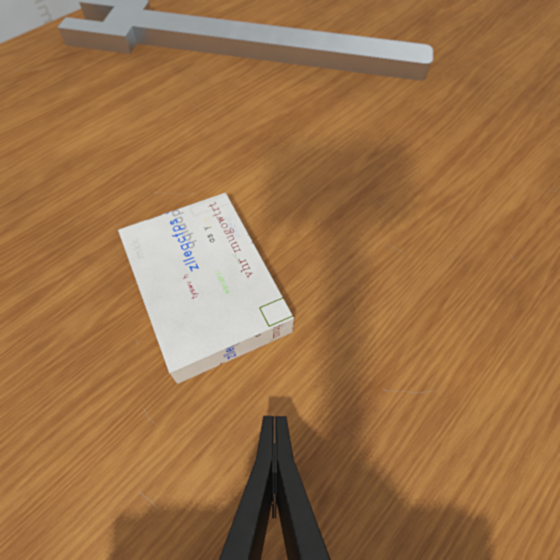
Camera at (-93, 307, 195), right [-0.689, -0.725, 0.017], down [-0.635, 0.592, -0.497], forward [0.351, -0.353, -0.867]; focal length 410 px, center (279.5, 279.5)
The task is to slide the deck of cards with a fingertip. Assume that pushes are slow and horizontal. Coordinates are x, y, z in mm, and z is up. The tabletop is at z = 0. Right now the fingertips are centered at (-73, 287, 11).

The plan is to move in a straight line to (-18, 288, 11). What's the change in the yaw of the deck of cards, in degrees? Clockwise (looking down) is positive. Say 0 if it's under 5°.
11

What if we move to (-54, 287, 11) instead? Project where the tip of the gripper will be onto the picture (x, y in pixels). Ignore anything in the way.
(243, 404)

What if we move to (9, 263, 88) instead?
(166, 174)
